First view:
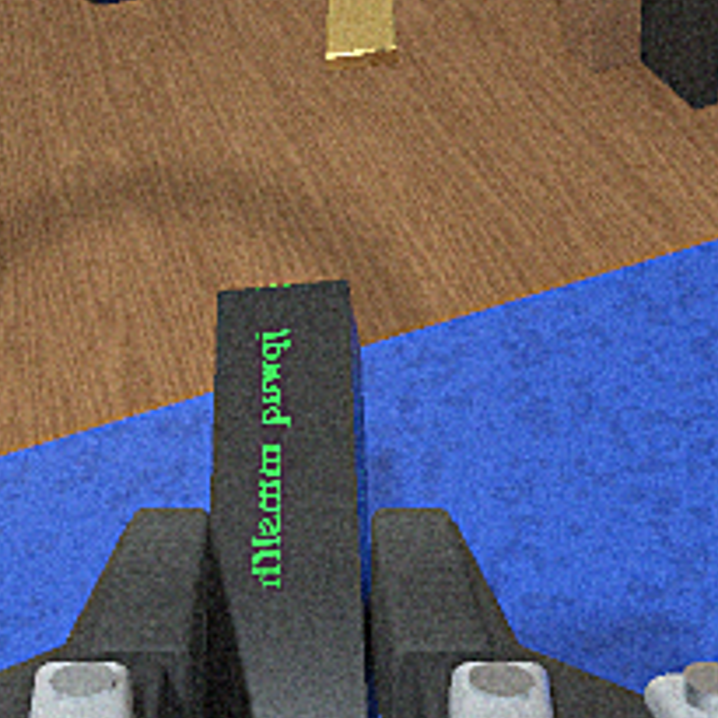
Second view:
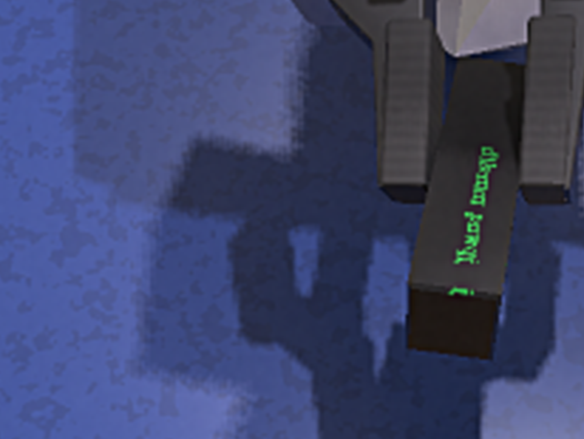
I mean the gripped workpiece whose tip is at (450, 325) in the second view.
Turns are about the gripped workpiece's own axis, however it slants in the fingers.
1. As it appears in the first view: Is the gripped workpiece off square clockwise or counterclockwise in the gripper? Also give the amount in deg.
Counterclockwise, 8 degrees

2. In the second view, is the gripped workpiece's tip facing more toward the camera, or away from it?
Toward

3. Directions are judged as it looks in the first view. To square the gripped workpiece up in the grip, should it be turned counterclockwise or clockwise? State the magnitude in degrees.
Clockwise, 8 degrees

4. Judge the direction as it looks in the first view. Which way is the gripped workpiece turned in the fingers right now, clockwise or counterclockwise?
Counterclockwise

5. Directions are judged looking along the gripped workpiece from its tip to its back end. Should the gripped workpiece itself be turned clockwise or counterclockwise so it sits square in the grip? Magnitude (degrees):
Counterclockwise, 8 degrees
